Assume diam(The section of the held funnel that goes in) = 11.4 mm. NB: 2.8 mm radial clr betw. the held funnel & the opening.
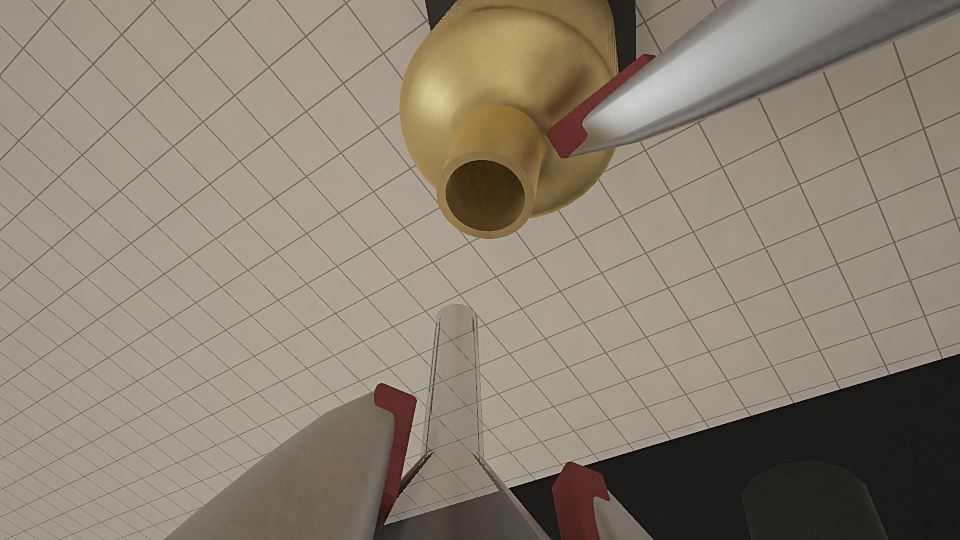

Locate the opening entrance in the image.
(484, 196)

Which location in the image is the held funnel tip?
(456, 318)

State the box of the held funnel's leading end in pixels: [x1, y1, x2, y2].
[435, 303, 477, 333]

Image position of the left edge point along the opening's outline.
(446, 185)

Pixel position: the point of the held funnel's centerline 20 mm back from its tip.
(454, 393)

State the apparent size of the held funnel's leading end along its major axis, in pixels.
42

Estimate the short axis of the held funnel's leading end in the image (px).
29

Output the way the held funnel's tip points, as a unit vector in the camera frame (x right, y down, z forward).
[-0.01, -0.66, 0.75]

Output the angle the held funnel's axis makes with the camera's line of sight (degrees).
46

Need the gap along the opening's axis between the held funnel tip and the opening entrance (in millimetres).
12.3

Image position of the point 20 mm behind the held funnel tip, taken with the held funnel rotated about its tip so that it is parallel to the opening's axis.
(437, 385)

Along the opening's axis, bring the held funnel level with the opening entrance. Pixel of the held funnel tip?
(466, 285)

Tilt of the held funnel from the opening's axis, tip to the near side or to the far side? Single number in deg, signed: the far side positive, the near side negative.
-4

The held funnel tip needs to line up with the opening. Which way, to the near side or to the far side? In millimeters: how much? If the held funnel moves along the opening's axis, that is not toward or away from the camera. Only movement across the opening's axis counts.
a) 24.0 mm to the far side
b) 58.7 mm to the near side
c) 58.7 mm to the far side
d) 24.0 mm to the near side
d

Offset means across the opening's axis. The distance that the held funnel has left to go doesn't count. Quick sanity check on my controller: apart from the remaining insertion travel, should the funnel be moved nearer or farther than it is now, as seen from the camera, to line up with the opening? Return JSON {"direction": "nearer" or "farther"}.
{"direction": "nearer"}

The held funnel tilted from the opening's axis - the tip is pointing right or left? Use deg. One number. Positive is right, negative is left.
-10

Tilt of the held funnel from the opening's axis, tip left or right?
left
